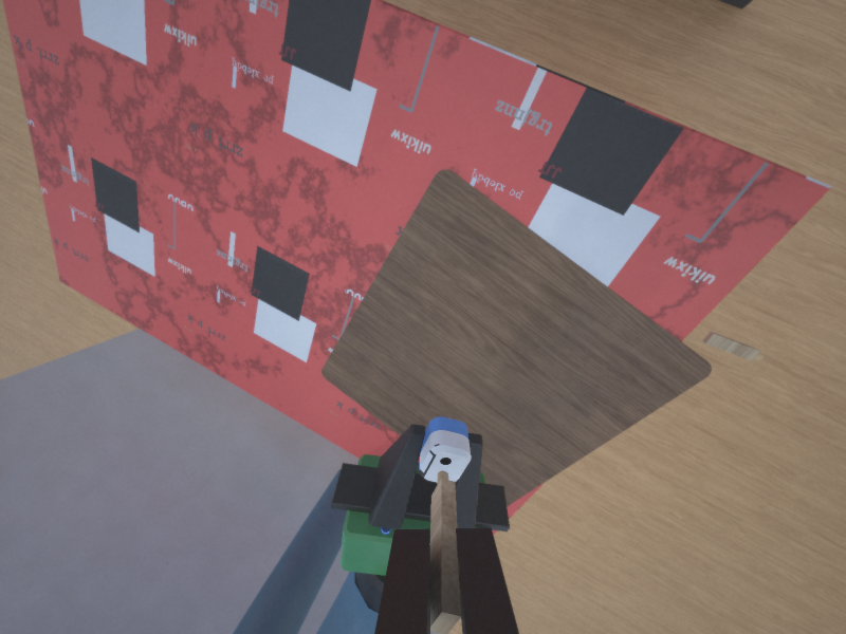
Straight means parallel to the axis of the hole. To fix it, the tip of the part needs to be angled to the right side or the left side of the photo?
It needs to be angled to the left side.

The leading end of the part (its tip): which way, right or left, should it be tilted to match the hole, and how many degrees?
Left, 2°

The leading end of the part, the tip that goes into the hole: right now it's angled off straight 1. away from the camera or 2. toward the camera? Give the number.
1

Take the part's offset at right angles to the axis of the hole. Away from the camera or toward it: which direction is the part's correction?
Toward the camera.

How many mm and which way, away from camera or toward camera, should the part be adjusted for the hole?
1.1 mm toward the camera.

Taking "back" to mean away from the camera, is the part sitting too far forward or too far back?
too far back

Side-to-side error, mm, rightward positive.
-1.3 mm

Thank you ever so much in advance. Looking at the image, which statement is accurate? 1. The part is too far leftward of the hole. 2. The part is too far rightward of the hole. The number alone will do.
1

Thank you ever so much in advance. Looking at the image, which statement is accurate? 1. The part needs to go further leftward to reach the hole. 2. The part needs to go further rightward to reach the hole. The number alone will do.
2
